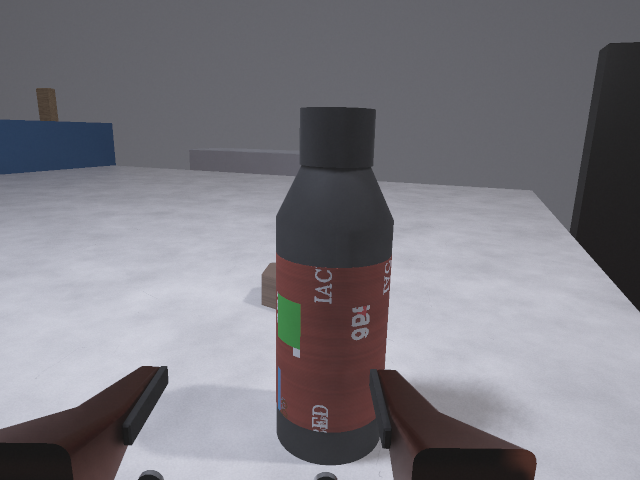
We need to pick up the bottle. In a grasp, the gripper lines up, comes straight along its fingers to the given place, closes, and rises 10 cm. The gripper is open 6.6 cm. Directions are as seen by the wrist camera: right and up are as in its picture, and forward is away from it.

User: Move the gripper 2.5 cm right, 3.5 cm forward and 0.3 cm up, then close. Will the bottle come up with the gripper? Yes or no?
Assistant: Yes

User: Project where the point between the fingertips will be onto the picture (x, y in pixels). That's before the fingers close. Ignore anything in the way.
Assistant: (340, 340)

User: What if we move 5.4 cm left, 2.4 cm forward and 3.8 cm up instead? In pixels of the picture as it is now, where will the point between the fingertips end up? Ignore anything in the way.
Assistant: (136, 256)

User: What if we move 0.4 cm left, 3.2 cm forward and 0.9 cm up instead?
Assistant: (268, 328)

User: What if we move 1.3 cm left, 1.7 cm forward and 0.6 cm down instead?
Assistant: (240, 378)
